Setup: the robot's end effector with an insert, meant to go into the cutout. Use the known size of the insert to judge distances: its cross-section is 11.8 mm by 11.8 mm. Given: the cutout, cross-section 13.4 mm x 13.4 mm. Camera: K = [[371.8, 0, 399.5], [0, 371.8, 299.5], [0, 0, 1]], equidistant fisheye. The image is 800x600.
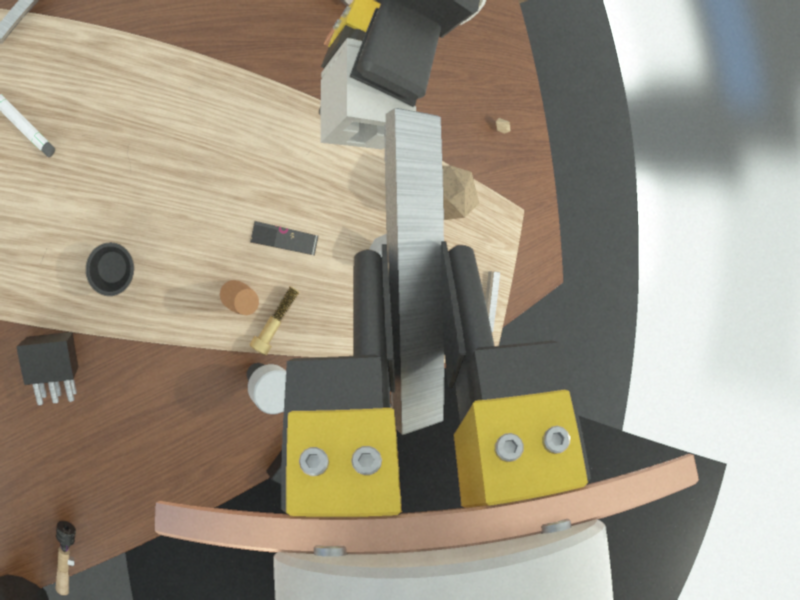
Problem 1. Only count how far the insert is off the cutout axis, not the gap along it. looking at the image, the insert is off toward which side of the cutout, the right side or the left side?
the right side
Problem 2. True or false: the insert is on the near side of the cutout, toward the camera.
True
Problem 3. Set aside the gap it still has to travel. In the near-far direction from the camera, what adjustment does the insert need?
Move it farther from the camera.
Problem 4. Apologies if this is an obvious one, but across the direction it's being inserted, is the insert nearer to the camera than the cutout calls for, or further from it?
nearer
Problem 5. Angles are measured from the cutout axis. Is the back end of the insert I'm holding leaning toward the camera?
No.
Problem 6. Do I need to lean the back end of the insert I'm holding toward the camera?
Yes.
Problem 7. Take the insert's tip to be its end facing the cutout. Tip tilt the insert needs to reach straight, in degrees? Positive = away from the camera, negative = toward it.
+6°
